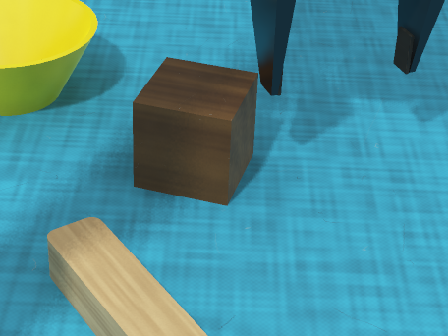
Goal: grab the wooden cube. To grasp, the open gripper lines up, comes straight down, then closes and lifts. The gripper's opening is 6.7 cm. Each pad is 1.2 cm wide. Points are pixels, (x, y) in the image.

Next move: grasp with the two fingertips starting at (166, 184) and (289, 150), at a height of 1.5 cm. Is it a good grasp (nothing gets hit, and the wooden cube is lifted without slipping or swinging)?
No
